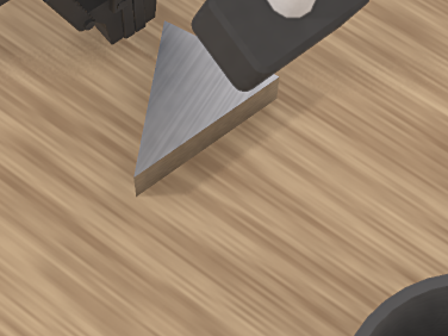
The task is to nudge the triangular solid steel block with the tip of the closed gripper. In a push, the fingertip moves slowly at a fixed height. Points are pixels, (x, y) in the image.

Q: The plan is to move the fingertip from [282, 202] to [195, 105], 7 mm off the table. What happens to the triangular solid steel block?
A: It slides along with almost no turn.
